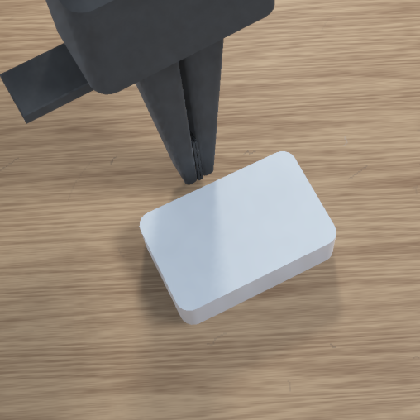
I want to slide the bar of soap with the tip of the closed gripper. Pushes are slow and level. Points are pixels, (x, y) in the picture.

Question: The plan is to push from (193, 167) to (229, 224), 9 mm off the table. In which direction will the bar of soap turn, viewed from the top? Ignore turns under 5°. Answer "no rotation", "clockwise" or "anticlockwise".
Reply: no rotation

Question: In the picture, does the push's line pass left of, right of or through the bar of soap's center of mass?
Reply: Through it

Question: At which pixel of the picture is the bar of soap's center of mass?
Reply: (238, 237)

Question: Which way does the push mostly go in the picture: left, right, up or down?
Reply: down
